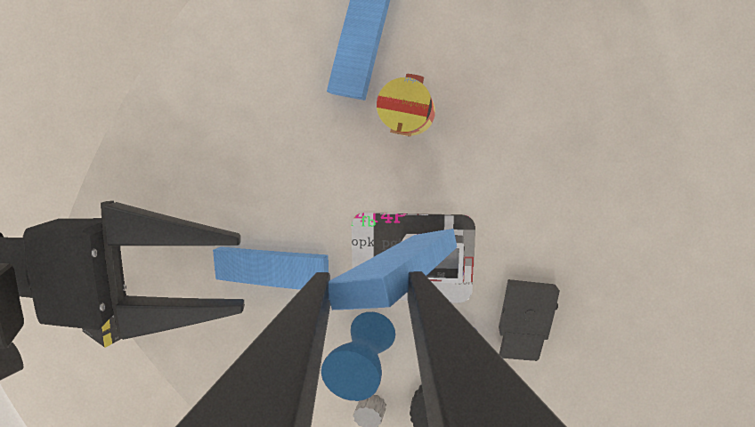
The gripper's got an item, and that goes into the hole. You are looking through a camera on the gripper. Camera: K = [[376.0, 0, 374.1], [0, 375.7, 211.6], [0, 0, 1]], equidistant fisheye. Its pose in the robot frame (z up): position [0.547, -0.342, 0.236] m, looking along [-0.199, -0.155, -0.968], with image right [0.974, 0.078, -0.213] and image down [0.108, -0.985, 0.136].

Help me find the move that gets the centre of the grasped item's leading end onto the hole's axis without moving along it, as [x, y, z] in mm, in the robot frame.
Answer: [-0.8, -14.6, 0.0]
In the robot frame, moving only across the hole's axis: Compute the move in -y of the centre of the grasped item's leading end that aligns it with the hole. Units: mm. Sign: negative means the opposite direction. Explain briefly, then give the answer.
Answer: Move right ≈ -2.0 mm, along [1.00, 0.08, 0.00]
Move down in the image ≈ 14.5 mm, along [0.08, -1.00, 0.00]
y: -2.0 × 0.08 + 14.5 × -1.0 = -14.7 mm
=> 14.7
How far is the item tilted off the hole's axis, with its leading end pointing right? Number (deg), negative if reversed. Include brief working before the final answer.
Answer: Leading end at [435, 240]
50 mm back along its center line: [400, 264]
If it were straight, that would be at [428, 265]
The difference has a component of 28.3 px left
At about 2.33 px/mm, that's 28.3 / 2.33 = 12.1 mm
Its back end leans asin(12.1 / 50) = 14° that way, so its leading end points right
=> 14
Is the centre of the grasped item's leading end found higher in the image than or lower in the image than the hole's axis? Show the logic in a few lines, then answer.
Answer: Leading end at [435, 240], hole at [431, 262]
Gap along the axis ≈ 6.9 mm
Pushed straight in, it lands at [436, 238]
Its miss has a component of 24.5 px up in the image
Scale that way ≈ 1.69 px/mm
Offset = 24.5 / 1.69 = 14.5 mm
=> higher
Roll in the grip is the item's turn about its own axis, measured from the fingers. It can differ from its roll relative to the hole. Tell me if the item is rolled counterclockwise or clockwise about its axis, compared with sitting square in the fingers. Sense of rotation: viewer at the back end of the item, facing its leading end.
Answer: counterclockwise
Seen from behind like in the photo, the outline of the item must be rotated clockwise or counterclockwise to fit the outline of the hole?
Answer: clockwise
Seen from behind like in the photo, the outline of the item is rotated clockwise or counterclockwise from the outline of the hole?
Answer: counterclockwise
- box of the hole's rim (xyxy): [404, 246, 459, 278]
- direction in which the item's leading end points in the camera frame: [0.44, -0.14, 0.89]
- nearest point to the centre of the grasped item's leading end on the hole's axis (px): [430, 266]
